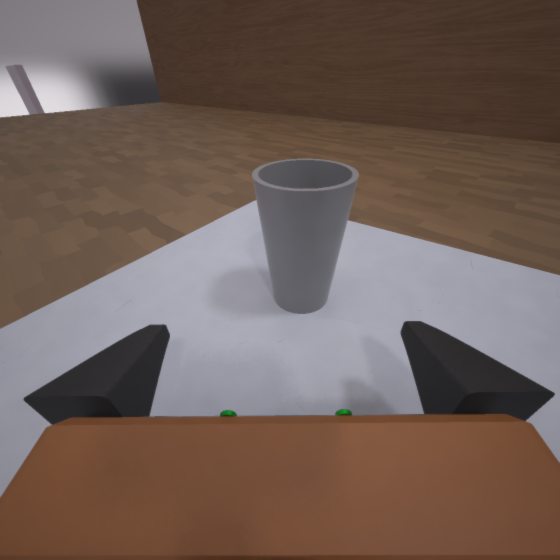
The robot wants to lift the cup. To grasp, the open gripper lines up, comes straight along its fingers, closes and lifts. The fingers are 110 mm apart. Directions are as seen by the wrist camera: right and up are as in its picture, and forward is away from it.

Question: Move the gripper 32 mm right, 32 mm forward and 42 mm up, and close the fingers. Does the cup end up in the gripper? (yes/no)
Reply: no

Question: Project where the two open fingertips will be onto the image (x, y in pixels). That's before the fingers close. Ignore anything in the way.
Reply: [244, 248] and [432, 245]

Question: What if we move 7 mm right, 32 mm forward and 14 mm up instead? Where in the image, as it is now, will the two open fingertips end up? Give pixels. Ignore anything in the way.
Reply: [202, 296] and [388, 294]

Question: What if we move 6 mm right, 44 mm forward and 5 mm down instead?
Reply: [206, 325] and [381, 323]

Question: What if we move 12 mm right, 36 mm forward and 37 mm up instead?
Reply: [212, 258] and [394, 255]

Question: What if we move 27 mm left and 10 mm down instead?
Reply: [111, 351] and [345, 348]
